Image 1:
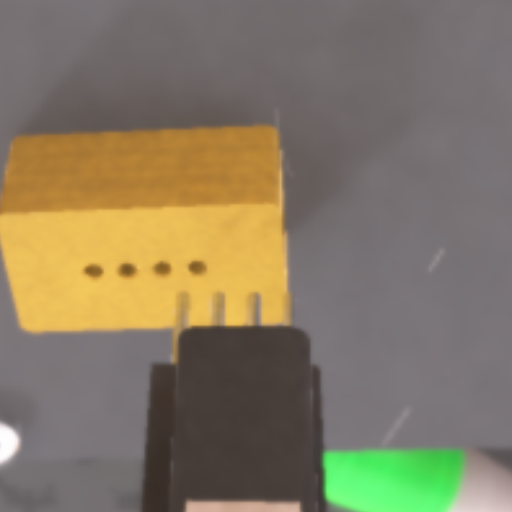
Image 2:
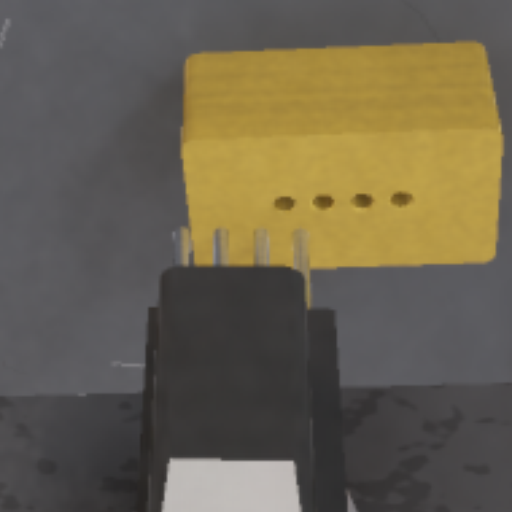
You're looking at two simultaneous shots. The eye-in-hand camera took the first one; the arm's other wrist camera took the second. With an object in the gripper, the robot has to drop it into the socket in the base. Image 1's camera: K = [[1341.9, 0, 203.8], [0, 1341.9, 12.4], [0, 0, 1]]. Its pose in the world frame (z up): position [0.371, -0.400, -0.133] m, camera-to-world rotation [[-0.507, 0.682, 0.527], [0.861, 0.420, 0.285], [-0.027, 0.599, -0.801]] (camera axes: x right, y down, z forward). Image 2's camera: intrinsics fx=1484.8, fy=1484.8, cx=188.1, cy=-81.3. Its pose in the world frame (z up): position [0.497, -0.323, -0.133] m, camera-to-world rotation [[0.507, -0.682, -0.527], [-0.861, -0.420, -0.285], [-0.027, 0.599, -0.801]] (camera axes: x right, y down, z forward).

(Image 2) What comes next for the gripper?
Twist the object 4° counterclockwise, as seen from its tail end. Shift the object 6.7 mm right. Then push it straight in.
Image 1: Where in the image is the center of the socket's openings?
[145, 270]
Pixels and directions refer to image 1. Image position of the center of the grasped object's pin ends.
[236, 296]
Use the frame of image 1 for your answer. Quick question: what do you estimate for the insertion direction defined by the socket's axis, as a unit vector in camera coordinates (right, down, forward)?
[0.03, -0.60, 0.80]
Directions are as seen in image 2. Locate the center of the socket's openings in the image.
[342, 203]
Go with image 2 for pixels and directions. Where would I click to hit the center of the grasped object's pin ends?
[241, 232]
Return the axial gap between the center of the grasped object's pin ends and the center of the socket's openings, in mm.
2.5
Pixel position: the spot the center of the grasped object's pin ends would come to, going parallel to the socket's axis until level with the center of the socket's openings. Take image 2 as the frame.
[241, 203]
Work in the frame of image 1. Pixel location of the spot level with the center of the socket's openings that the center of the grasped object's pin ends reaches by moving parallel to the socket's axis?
[236, 270]
